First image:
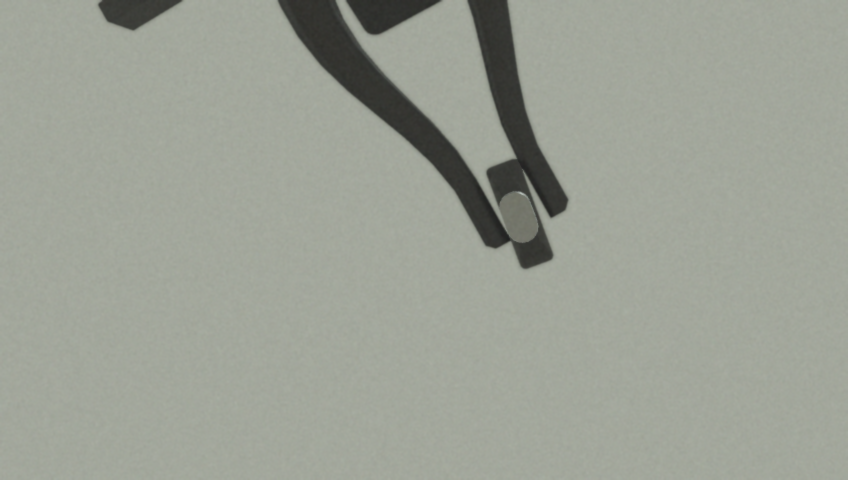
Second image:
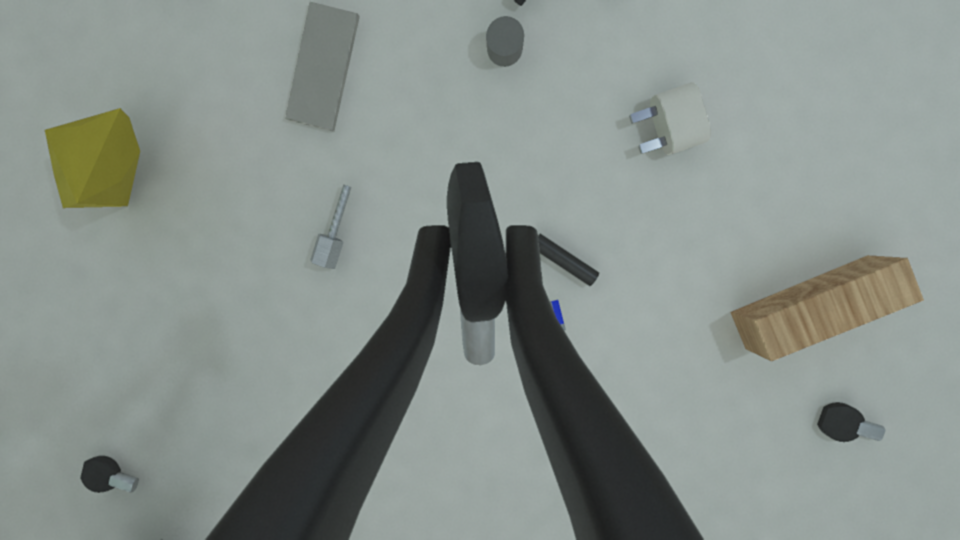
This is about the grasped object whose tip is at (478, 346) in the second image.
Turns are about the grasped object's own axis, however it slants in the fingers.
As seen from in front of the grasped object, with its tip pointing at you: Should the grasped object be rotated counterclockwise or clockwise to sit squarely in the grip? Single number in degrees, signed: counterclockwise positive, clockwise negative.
9
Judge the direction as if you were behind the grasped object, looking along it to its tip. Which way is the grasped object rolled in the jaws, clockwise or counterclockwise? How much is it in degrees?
counterclockwise, 9°
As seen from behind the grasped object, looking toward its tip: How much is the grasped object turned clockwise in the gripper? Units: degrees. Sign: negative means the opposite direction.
-9
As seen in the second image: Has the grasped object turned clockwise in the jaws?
no
